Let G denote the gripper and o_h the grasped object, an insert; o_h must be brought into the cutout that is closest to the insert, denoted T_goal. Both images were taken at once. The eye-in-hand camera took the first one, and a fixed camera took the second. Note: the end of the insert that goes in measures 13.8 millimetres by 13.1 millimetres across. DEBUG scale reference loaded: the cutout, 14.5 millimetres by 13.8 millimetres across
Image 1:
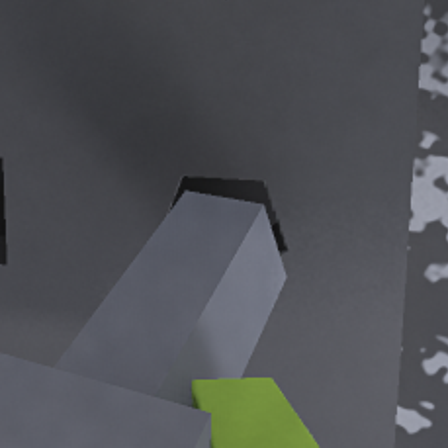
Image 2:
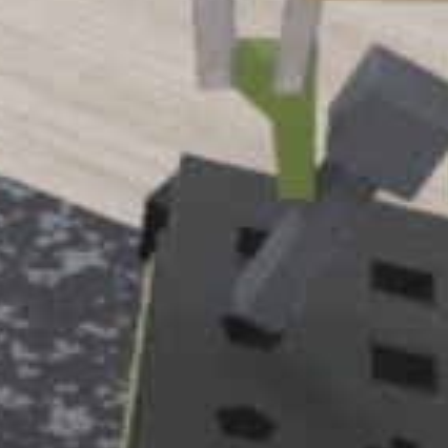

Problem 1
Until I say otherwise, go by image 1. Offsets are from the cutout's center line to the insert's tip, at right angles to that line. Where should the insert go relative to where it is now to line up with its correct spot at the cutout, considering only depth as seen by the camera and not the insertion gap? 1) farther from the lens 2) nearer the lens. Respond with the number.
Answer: 1
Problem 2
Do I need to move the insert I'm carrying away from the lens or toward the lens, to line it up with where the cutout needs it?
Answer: I need to move it away from the lens.
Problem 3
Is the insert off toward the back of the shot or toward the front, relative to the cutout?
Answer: Toward the front
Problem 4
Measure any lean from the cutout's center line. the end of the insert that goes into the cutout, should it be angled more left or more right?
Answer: left
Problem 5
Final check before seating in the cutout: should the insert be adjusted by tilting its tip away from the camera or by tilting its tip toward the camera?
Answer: It should be adjusted by tilting its tip 2° toward the camera.
